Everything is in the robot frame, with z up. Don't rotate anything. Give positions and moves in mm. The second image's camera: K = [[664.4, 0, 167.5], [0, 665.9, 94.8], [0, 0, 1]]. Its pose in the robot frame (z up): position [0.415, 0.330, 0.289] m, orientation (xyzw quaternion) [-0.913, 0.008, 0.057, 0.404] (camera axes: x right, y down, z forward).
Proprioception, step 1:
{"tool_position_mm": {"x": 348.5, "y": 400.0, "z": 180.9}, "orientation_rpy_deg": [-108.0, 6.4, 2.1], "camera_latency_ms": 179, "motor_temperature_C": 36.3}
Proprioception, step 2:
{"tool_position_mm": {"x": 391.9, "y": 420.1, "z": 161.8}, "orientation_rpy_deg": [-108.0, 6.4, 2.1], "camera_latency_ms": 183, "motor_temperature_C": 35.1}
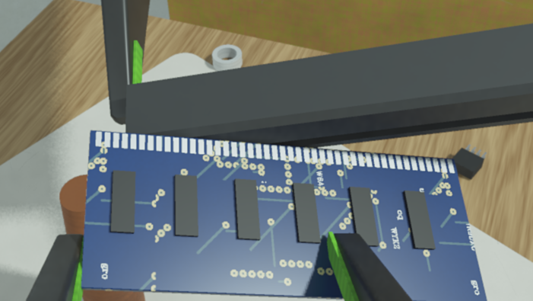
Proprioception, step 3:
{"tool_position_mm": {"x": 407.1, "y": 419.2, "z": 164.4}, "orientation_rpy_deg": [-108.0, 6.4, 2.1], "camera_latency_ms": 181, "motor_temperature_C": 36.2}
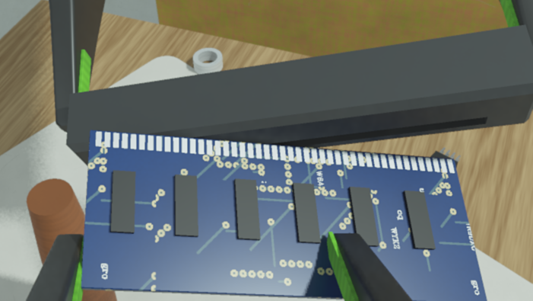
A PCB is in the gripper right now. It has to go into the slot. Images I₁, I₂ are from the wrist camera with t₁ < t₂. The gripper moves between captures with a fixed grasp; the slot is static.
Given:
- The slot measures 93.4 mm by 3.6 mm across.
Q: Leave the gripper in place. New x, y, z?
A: {"x": 407.1, "y": 419.2, "z": 164.4}
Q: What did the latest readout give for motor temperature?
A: 36.2 C
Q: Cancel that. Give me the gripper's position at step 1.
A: {"x": 348.5, "y": 400.0, "z": 180.9}
